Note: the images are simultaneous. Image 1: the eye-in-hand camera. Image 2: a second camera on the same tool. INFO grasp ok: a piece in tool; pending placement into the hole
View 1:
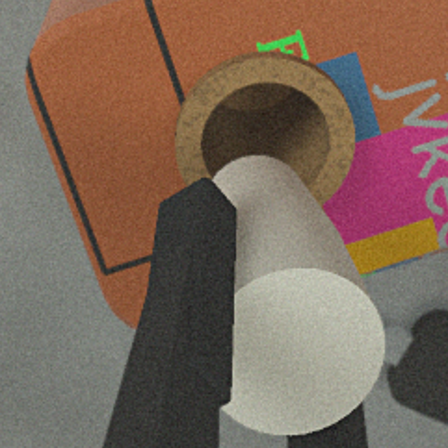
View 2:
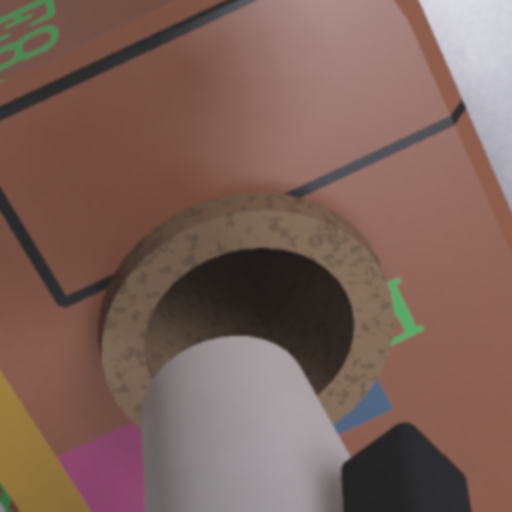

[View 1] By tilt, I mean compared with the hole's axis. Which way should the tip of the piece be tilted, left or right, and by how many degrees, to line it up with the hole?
Right, 3 degrees
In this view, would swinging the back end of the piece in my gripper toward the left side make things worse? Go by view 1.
No
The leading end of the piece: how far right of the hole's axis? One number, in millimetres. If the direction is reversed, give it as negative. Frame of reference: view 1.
-3
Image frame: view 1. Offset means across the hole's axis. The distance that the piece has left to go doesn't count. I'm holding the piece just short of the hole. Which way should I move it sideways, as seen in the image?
Right.
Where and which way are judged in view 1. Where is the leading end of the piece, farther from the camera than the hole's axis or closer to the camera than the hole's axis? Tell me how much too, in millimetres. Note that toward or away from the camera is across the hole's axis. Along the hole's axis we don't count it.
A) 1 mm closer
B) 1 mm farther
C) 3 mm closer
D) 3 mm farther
D
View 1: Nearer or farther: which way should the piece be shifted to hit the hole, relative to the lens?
Nearer
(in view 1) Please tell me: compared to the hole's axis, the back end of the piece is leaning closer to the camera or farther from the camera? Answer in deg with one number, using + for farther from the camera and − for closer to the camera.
-1
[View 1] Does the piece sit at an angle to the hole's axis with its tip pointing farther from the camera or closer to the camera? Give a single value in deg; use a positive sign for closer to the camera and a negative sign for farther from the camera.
-1
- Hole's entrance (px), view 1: (265, 143)
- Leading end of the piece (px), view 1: (254, 203)
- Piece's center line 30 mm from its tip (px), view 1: (287, 324)
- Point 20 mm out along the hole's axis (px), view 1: (278, 208)
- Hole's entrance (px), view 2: (250, 338)
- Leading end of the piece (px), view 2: (224, 404)
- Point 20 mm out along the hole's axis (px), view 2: (292, 490)
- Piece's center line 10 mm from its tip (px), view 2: (248, 489)
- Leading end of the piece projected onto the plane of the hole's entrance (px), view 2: (205, 325)
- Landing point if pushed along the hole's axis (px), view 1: (249, 167)
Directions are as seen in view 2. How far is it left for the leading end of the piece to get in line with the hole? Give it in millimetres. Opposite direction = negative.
-4
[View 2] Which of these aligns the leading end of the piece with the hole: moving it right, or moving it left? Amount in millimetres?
Right, 4 mm
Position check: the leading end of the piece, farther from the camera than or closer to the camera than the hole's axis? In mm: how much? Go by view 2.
Closer, 3 mm
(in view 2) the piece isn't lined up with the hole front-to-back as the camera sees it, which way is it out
forward, toward the camera
